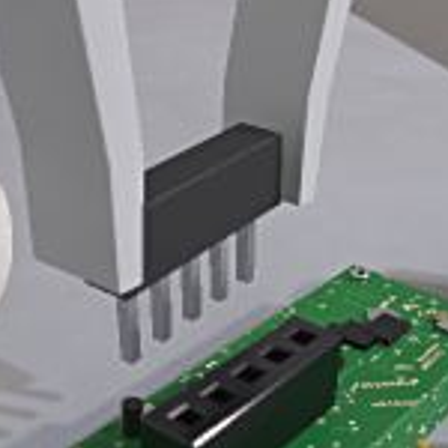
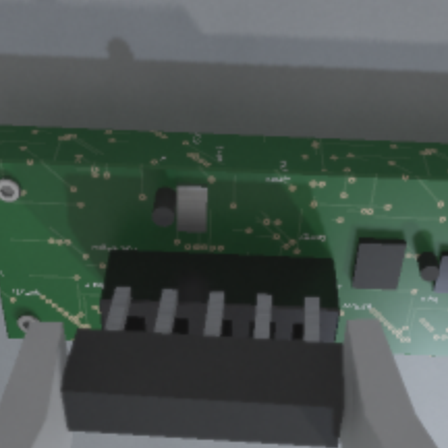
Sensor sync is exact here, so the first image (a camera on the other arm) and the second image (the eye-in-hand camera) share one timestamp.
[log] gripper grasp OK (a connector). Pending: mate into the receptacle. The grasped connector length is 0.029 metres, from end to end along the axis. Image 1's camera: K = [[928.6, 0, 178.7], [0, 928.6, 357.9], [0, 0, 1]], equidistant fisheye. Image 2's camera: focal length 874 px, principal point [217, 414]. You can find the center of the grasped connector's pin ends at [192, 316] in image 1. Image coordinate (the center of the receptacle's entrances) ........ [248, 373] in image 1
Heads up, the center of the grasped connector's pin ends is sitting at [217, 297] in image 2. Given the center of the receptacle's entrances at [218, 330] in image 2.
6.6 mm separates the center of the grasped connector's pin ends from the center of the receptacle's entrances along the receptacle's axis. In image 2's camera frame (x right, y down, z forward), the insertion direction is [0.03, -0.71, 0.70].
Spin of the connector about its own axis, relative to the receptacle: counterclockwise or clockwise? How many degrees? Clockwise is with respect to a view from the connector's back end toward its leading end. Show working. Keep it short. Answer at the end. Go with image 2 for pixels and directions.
Across its leading end, its midline runs from [116, 292] to [319, 303]
Matched to the receptacle, that would run from [116, 290] to [318, 305]
So it's rolled about 1° counterclockwise
Answer: Counterclockwise, 1°

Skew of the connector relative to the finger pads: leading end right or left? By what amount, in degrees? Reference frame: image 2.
Right, 6°

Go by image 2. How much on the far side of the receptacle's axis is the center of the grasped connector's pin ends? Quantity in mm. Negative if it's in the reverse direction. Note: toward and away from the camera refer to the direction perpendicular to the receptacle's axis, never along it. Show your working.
Image 2: leading end at [217, 297], receptacle at [218, 330]
Image 1: leading end at [192, 316], receptacle at [248, 373]
Let g be the gap along the axis, d the offset away from image 2's camera, and s the offset to the right in image 2
s ≈ -0.5 mm
In image 2 it looks -5.5 mm out along the axis: 0.64 g + 0.77 d = -5.5
In image 1 it looks 9.4 mm out along the axis: 0.83 g - 0.33 d + 0.45 s = 9.4
Solving: g = 6.6 mm, d = -12.6 mm
Answer: -12.6

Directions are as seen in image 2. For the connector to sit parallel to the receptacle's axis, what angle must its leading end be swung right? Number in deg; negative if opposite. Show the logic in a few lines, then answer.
Leading end at [217, 297]
20 mm back along its center line: [206, 377]
If it were straight, that would be at [213, 377]
The difference has a component of 7.2 px left
At about 6.52 px/mm, that's 7.2 / 6.52 = 1.1 mm
Its back end leans asin(1.1 / 20) = 3° that way, so its leading end points right
Answer: -3
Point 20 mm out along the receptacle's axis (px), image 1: [253, 270]
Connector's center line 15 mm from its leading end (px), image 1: [189, 242]
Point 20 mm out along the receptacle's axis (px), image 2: [215, 405]
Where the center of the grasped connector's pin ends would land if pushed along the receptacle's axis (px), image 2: [218, 274]
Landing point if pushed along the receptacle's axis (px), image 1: [191, 348]

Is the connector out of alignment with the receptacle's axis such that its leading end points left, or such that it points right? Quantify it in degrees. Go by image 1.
Right, 2°
